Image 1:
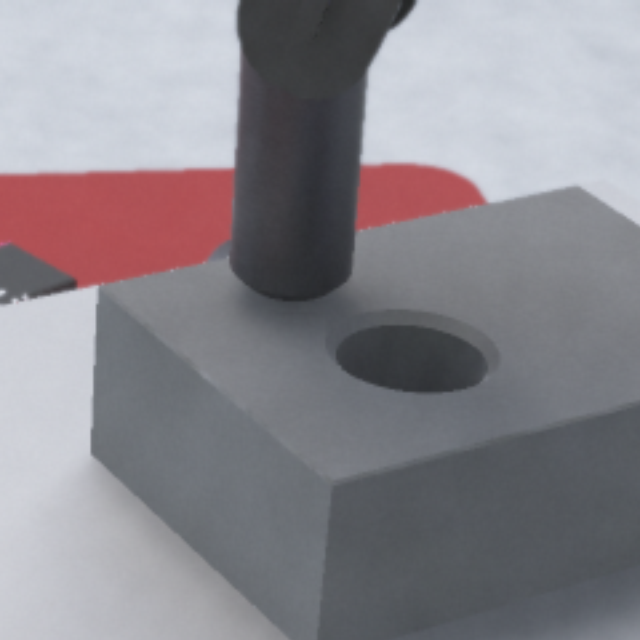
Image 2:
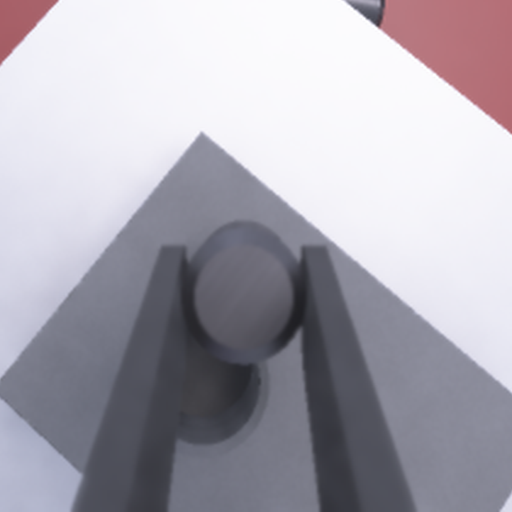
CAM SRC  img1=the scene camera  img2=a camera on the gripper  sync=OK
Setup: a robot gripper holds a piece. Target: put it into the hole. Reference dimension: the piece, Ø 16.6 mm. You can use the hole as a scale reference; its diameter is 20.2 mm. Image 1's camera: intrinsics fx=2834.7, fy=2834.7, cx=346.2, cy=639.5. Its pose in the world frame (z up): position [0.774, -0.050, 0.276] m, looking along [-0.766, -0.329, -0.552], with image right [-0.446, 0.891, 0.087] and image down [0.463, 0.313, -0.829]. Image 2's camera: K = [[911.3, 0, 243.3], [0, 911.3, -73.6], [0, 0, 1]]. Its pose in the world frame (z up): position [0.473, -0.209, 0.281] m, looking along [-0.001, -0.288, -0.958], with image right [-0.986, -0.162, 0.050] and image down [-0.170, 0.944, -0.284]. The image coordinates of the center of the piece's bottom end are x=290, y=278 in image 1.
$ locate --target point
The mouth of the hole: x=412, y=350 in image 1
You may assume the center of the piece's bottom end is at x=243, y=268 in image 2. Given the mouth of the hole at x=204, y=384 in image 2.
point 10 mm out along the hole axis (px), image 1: x=420, y=282
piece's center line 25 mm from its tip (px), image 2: x=243, y=279
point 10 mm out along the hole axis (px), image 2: x=204, y=395
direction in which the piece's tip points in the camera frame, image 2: [0.00, 0.29, 0.96]
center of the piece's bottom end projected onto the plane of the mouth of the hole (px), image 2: x=243, y=266
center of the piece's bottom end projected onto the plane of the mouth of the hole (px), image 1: x=288, y=297

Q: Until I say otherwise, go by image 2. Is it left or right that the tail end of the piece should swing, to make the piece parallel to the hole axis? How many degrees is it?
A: 3° right

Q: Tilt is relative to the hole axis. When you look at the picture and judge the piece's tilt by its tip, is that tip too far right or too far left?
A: The tip is too far right.

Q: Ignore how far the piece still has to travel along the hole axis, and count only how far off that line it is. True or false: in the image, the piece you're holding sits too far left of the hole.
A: False

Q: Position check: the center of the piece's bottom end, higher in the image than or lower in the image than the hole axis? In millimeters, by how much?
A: 20 mm higher

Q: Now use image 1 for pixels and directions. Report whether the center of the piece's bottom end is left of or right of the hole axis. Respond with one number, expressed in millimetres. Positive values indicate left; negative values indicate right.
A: 17
